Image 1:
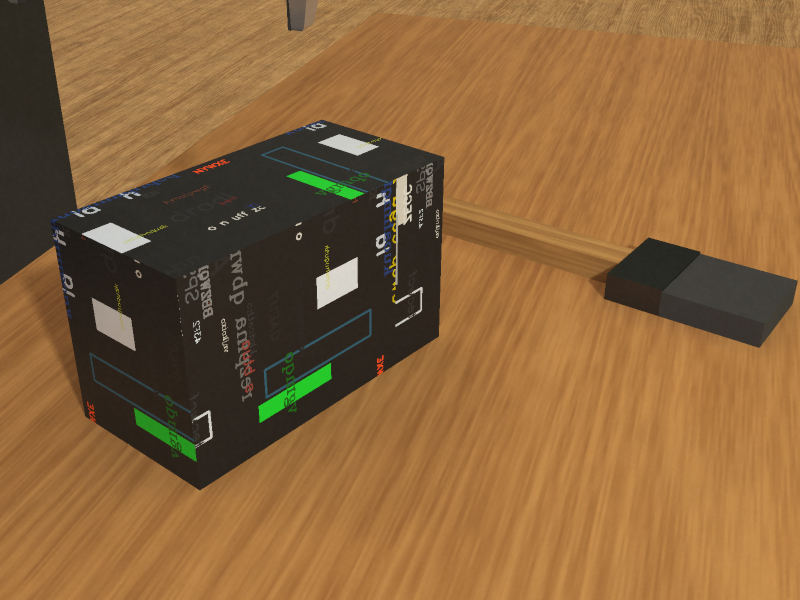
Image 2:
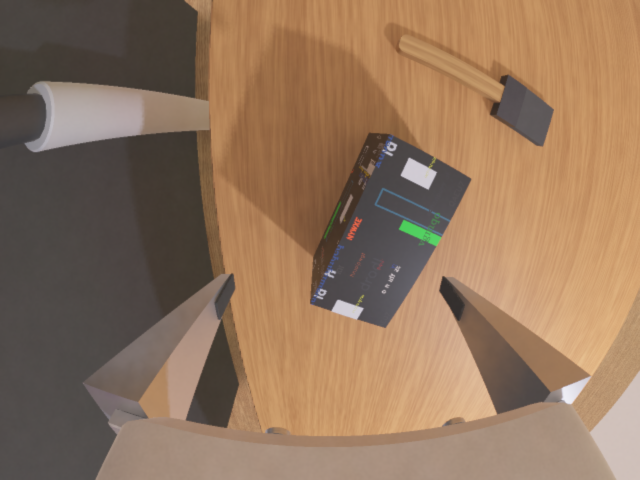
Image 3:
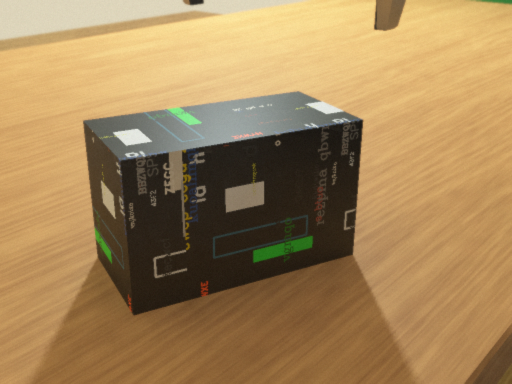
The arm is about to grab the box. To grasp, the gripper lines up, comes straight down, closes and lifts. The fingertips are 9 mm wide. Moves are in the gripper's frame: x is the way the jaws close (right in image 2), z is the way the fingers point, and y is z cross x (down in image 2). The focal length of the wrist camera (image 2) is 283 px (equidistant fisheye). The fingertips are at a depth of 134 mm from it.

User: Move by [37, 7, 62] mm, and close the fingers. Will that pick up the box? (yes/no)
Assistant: yes

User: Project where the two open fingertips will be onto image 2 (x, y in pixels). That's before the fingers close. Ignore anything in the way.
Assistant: [312, 245] and [452, 247]

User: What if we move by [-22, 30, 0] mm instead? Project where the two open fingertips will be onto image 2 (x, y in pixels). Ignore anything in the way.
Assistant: [205, 325] and [390, 331]

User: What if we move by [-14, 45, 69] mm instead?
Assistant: [247, 285] and [379, 288]

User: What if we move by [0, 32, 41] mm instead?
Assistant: [256, 291] and [409, 293]

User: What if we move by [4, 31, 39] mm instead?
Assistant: [262, 292] and [416, 293]
